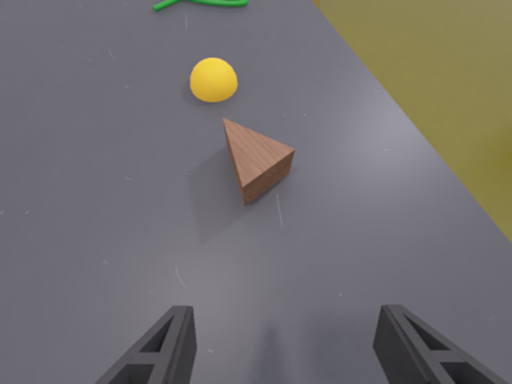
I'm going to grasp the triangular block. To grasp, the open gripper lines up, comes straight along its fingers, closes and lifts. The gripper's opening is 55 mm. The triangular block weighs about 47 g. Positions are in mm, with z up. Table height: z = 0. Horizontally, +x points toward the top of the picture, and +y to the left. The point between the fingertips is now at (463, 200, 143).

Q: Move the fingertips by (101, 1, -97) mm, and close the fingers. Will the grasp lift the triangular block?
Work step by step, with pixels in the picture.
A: Open fingertips: (229, 176) and (299, 176)
Their height above the table: 46 mm
Way in: clear.
The fingers overlap it by 3 mm from their tips.
They meet a corner or a slope.
That's too steep for friction to hold.
Answer: No.

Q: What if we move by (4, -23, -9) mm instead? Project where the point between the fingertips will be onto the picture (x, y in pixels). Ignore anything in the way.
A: (350, 310)

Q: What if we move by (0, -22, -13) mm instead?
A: (344, 324)
